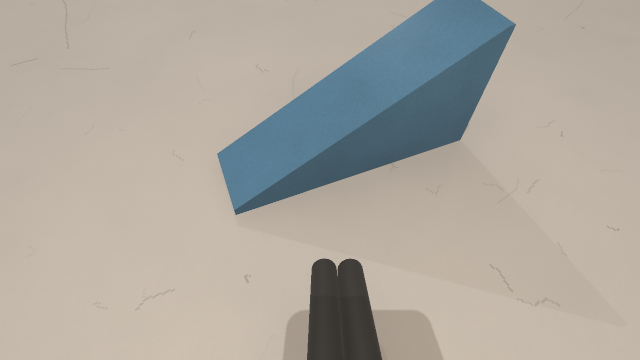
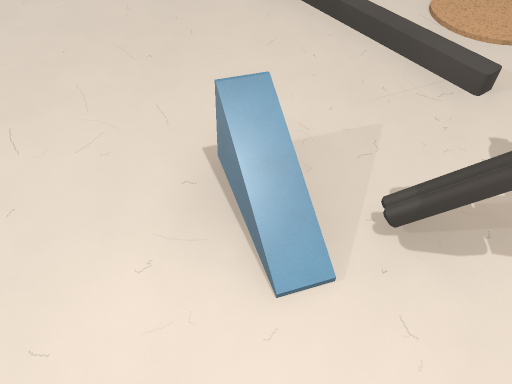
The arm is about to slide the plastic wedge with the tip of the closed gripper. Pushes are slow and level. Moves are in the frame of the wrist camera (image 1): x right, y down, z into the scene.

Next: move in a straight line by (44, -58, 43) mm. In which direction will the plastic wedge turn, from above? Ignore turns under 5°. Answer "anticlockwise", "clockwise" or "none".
anticlockwise

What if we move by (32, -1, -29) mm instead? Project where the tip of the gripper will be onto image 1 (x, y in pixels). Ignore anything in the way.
(511, 312)

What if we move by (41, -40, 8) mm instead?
(470, 134)

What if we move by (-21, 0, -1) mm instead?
(260, 275)
